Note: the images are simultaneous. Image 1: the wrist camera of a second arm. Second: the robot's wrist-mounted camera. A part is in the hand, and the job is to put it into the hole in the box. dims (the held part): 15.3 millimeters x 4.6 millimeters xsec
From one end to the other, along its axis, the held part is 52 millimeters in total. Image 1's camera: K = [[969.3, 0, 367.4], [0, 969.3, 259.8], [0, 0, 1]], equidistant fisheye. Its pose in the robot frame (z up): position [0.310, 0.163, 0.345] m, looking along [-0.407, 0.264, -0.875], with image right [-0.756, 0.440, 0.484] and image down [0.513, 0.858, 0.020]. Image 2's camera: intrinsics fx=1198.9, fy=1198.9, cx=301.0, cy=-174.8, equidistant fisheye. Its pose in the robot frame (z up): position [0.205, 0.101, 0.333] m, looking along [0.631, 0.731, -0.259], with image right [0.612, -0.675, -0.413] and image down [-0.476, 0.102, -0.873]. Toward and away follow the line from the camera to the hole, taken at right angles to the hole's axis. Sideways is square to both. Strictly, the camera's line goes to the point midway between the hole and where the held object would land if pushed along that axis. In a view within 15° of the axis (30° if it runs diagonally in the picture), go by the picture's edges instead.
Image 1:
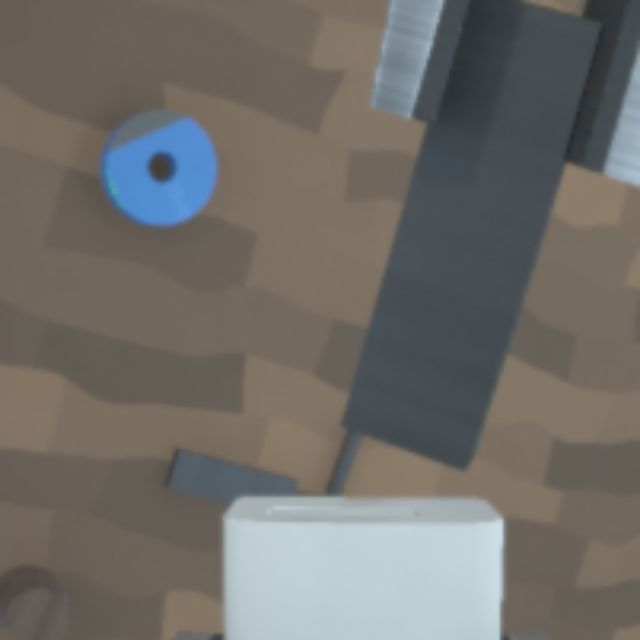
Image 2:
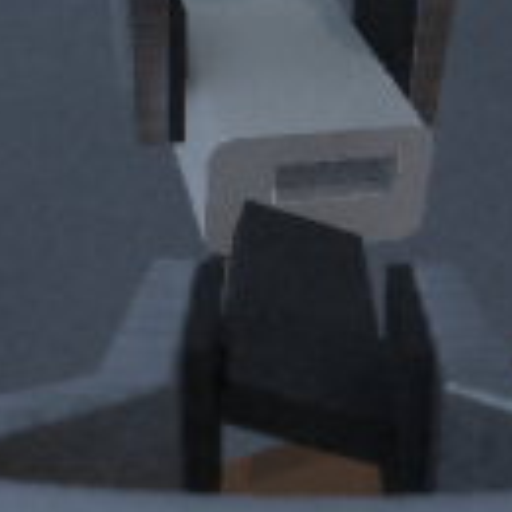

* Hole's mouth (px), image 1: [343, 511]
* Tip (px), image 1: [406, 444]
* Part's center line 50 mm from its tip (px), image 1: [532, 20]
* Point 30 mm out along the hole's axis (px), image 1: [346, 248]
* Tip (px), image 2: [297, 232]
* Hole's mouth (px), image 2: [337, 180]
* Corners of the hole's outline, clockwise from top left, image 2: [278, 167], [398, 157], [394, 192], [275, 203]
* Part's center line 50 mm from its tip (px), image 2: [303, 415]
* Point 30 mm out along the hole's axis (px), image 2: [413, 318]
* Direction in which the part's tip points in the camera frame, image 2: [-0.01, 0.01, 1.00]
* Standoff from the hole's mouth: 8 mm
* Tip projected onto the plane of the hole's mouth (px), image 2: [283, 201]
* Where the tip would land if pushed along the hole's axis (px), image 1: [405, 508]

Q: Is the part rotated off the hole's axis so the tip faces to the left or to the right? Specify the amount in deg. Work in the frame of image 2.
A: Right, 6.3 degrees

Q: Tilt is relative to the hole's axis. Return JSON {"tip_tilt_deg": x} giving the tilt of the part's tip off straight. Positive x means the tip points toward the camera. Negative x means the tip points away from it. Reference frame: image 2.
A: {"tip_tilt_deg": -20.5}

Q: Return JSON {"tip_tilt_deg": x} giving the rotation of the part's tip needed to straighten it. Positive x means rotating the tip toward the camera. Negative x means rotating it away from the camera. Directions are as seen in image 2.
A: {"tip_tilt_deg": 20.5}

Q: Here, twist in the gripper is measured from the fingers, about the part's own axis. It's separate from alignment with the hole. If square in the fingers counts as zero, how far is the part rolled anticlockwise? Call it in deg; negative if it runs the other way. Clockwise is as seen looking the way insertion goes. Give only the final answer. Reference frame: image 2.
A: -17.7

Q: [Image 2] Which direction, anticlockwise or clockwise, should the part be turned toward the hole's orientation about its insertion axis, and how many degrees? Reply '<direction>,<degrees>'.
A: anticlockwise,17.1
